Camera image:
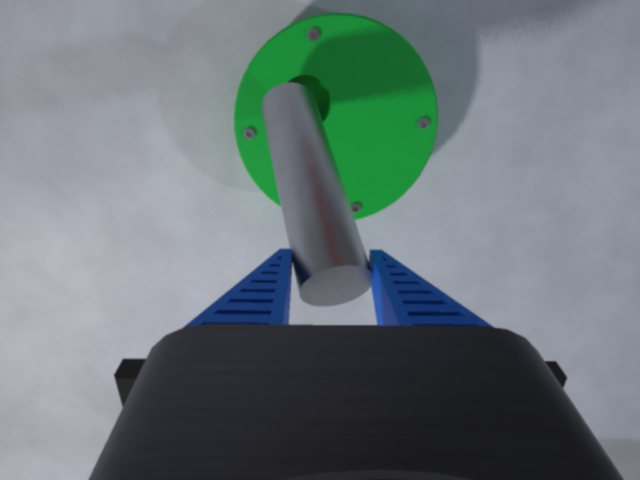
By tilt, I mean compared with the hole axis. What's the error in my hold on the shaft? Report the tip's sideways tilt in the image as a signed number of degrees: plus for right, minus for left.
-11°
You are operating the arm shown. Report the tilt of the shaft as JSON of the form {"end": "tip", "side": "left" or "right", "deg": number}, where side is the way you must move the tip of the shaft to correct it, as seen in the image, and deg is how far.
{"end": "tip", "side": "right", "deg": 11}
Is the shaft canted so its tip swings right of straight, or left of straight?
Left
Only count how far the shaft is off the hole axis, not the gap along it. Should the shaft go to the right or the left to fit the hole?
It should go to the right.
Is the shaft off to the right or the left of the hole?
It's off to the left.
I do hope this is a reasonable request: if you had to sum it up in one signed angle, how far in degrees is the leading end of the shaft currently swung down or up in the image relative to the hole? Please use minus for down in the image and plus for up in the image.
+29°
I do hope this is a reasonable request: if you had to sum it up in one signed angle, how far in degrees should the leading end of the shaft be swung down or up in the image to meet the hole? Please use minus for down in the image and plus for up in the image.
-29°
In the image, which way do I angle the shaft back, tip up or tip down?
Tip down
